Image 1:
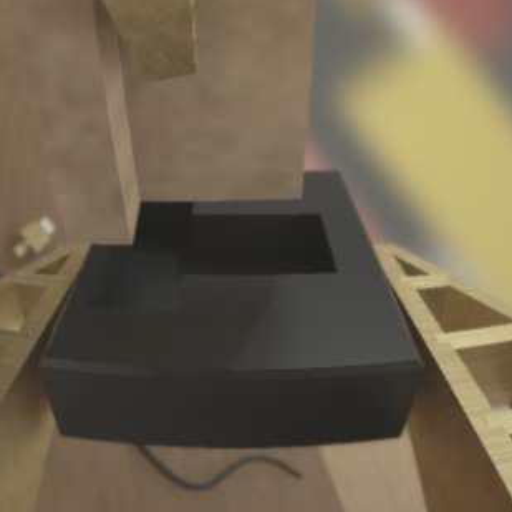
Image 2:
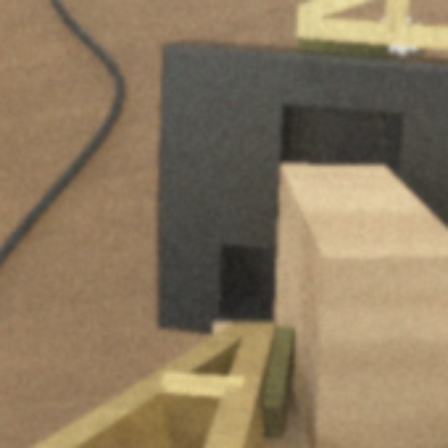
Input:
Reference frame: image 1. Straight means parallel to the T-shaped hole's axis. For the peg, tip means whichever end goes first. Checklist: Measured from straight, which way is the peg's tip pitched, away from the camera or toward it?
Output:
The tip is pitched 14° away from the camera.

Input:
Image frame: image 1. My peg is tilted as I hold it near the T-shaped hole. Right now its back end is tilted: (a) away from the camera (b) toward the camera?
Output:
b

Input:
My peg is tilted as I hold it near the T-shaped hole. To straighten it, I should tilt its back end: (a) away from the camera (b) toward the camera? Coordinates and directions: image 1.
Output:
a

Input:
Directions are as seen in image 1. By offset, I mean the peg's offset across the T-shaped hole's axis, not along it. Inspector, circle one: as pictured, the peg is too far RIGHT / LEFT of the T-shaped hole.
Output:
Left

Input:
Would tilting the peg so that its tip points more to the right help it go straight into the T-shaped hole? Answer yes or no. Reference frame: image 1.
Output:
no

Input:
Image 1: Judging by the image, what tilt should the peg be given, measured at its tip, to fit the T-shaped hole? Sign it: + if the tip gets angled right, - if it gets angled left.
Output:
-2°

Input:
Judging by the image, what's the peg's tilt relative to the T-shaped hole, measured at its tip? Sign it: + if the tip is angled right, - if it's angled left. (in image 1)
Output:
2°
